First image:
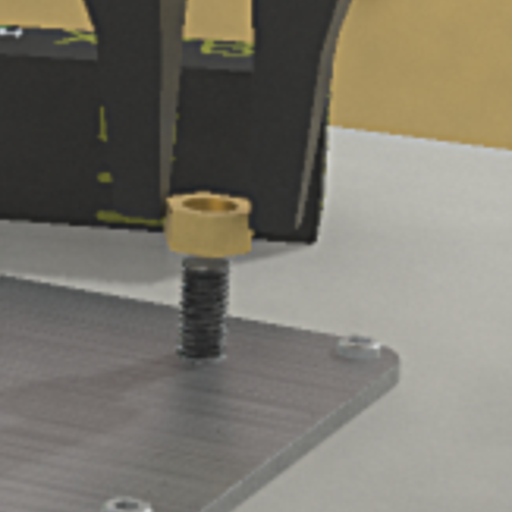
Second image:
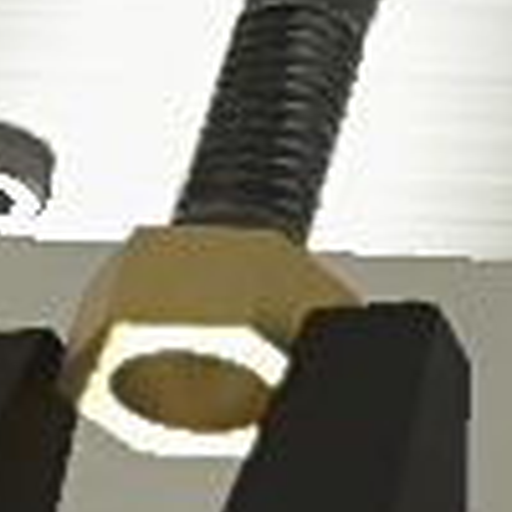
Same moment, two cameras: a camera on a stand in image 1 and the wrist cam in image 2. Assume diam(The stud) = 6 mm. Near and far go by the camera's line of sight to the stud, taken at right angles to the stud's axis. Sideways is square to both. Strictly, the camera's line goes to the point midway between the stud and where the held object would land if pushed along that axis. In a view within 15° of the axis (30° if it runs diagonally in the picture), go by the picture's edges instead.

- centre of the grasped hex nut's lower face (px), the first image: (207, 246)
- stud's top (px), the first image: (206, 261)
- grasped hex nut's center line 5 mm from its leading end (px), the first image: (209, 205)
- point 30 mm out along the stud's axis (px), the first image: (220, 14)
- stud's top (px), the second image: (234, 248)
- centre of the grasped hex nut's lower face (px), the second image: (226, 287)
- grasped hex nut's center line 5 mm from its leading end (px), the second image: (194, 390)
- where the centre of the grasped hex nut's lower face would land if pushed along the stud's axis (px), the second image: (237, 251)
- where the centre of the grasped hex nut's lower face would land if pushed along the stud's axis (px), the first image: (206, 260)
